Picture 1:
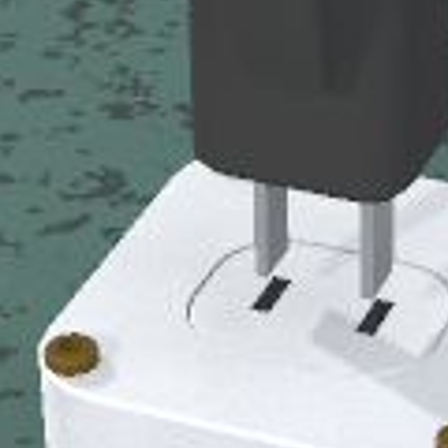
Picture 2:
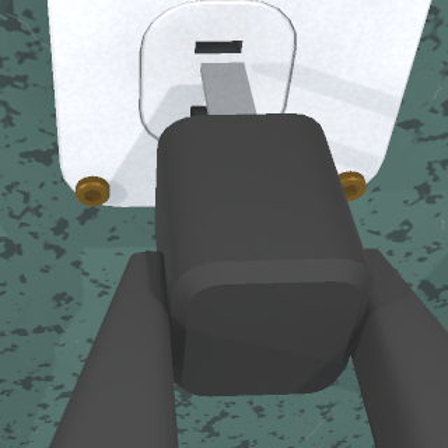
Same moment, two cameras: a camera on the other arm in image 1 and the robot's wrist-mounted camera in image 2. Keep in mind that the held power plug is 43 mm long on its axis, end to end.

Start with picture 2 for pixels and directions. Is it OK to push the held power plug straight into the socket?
Yes. It's lined up and straight, so slide it straight in.

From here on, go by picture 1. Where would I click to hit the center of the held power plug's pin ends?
(324, 275)

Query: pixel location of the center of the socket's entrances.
(322, 305)

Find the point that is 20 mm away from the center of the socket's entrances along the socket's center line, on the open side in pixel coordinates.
(321, 155)

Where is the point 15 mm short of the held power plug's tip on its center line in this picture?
(323, 161)

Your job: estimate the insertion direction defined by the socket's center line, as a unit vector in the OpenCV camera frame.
[0.00, 0.83, 0.56]

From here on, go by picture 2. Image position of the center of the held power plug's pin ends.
(218, 98)

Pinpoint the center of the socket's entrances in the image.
(215, 80)

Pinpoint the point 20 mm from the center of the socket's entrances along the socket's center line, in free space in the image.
(232, 170)

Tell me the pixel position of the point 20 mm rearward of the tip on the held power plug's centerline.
(237, 194)

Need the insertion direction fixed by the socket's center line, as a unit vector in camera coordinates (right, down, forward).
[-0.02, -0.65, 0.76]

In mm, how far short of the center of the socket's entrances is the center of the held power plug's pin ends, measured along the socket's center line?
4.2 mm

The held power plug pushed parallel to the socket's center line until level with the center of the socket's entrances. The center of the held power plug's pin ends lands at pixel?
(215, 81)

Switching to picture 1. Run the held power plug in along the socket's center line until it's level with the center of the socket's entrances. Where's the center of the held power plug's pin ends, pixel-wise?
(324, 306)
